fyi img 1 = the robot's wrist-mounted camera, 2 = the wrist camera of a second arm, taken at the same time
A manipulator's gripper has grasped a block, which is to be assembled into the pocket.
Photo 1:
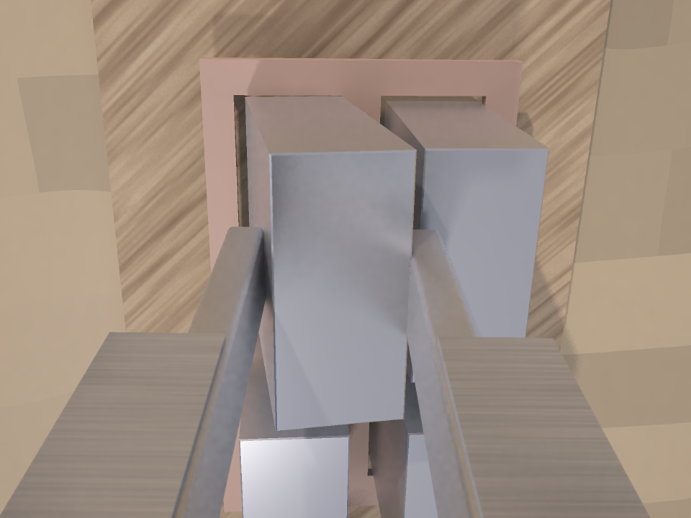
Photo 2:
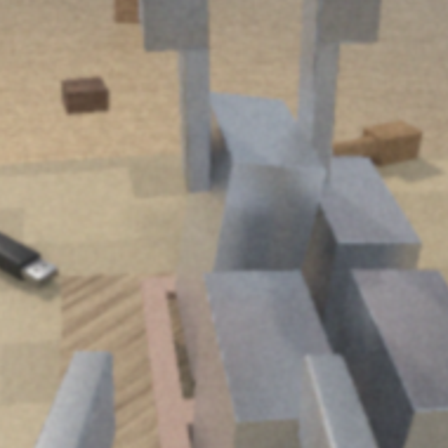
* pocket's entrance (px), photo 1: (289, 198)
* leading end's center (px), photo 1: (294, 195)
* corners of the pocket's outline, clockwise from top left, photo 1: (233, 95), (342, 95), (339, 291), (241, 292)
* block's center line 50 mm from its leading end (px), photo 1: (319, 248)
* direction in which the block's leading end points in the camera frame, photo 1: [-0.18, -0.34, 0.92]
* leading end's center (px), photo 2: (220, 331)
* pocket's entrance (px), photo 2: (216, 339)
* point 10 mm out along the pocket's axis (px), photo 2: (217, 317)
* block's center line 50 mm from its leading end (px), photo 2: (244, 211)
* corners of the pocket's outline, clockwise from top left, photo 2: (165, 291), (244, 289), (274, 395), (182, 399)
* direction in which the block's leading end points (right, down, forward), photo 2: [-0.16, 0.77, 0.62]
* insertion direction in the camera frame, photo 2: [-0.07, 0.74, 0.67]
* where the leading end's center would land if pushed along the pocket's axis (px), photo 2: (219, 336)
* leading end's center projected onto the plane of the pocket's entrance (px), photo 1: (294, 193)
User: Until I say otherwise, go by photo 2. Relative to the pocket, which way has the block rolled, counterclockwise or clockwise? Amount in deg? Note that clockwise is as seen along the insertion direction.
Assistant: 0°
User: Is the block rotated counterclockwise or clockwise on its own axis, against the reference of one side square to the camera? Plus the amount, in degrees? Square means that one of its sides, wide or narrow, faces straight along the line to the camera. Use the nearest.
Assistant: counterclockwise, 15°
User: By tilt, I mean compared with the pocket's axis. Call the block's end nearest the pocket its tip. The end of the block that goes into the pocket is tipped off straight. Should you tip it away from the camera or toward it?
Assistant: away
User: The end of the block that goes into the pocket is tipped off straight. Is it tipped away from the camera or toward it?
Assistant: toward
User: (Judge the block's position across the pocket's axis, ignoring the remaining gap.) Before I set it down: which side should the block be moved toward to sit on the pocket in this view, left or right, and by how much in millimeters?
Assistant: Left, 1.3 millimeters
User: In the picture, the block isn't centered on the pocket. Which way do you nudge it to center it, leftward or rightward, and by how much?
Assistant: Leftward, 1.3 mm
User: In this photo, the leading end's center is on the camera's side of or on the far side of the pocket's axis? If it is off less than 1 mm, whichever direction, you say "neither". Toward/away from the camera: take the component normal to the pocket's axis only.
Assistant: far side
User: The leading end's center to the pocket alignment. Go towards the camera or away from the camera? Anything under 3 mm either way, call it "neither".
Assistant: neither
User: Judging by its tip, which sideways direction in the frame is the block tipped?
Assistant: Left
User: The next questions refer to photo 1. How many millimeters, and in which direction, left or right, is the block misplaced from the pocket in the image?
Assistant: 1.7 mm, right
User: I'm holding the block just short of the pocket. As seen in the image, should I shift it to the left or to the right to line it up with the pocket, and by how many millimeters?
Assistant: To the left, 1.7 mm
